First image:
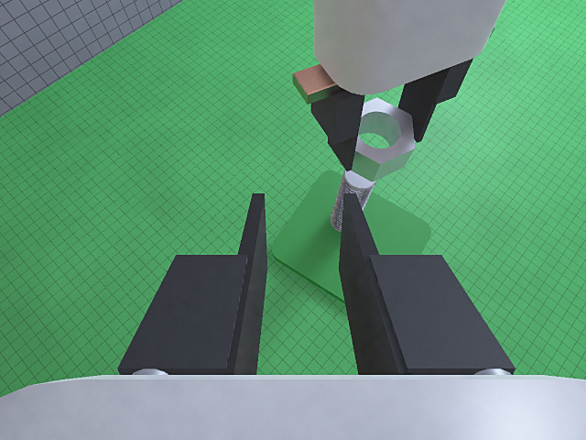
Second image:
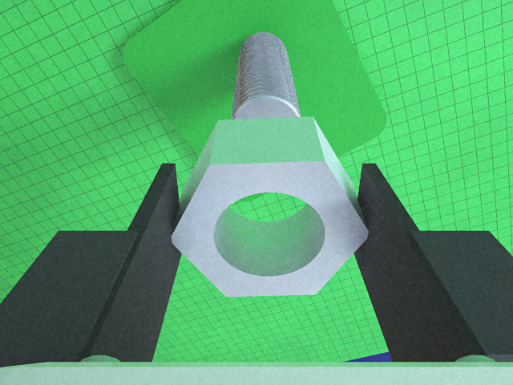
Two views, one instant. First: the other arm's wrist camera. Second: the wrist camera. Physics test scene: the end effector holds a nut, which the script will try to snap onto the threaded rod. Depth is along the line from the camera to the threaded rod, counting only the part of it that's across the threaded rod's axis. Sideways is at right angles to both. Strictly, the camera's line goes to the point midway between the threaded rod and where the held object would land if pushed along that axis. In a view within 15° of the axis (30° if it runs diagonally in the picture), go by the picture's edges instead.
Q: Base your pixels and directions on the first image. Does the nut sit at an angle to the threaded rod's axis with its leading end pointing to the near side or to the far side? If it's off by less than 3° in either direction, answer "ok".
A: ok
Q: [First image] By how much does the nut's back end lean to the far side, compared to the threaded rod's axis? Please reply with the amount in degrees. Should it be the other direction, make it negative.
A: 0
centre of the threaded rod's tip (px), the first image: [360, 173]
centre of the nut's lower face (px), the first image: [370, 149]
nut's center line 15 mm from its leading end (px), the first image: [376, 135]
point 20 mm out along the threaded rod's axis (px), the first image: [366, 158]
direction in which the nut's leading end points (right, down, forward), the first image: [-0.02, 0.38, 0.93]
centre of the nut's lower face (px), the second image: [267, 185]
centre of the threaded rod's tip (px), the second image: [266, 130]
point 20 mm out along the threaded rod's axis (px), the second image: [267, 161]
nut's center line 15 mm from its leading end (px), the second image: [268, 222]
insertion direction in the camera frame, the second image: [0.00, -0.57, 0.82]
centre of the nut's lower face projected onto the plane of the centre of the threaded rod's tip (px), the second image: [265, 133]
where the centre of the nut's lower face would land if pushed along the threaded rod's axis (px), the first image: [361, 175]
